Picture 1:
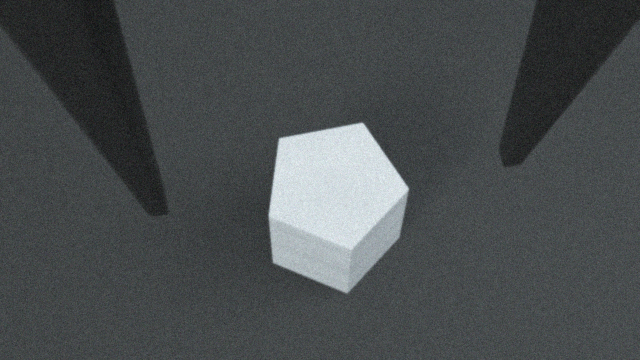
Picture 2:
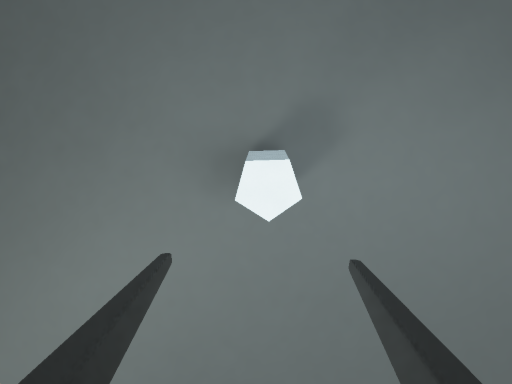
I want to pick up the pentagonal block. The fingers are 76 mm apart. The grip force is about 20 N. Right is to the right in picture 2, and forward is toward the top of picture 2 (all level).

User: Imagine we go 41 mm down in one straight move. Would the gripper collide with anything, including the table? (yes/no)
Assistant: no
